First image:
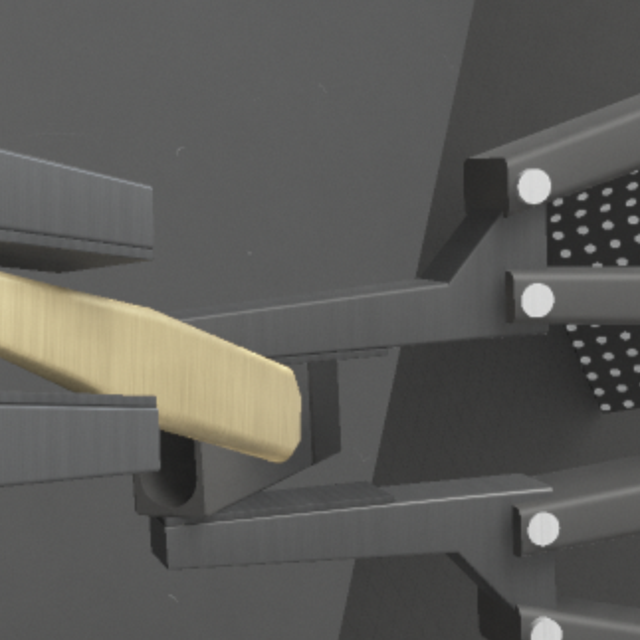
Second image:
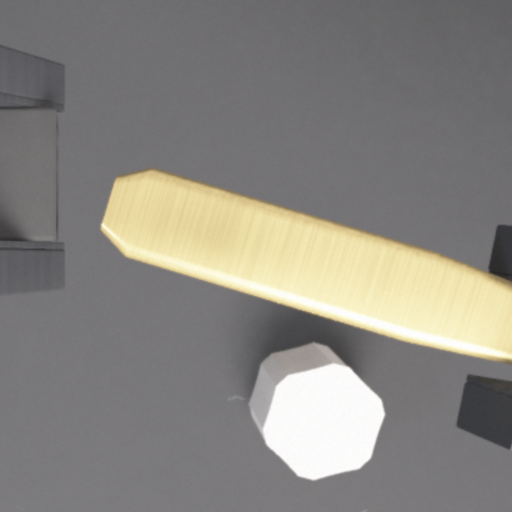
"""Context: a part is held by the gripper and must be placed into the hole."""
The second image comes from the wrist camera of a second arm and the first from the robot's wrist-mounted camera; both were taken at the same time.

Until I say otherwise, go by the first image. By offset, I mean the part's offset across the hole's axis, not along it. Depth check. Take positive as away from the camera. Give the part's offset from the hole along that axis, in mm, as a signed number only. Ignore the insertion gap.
-22
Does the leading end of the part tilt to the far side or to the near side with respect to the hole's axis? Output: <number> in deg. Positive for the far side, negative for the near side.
7
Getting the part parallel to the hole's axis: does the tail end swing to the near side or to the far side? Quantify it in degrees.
far side, 7°
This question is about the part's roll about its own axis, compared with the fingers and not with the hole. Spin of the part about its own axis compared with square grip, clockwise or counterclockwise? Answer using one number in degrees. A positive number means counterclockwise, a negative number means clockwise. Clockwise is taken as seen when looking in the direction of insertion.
-1
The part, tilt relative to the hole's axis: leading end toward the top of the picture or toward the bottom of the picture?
down
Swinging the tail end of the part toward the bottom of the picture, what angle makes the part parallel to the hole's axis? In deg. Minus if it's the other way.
15
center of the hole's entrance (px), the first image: [166, 446]
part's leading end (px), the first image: [292, 418]
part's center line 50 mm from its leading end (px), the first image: [99, 349]
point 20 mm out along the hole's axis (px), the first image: [91, 475]
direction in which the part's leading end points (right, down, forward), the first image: [0.45, 0.12, 0.88]
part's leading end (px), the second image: [108, 203]
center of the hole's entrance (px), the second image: [57, 177]
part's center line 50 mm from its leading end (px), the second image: [495, 319]
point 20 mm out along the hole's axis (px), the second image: [194, 176]
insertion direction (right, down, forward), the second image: [-1.00, 0.00, 0.02]
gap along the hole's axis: 7 mm
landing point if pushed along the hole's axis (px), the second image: [51, 203]
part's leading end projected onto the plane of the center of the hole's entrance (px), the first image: [314, 409]
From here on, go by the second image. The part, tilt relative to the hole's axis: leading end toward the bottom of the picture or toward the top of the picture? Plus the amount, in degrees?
up, 17°
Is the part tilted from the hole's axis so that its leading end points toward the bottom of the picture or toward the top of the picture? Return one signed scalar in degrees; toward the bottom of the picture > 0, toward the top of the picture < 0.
-17
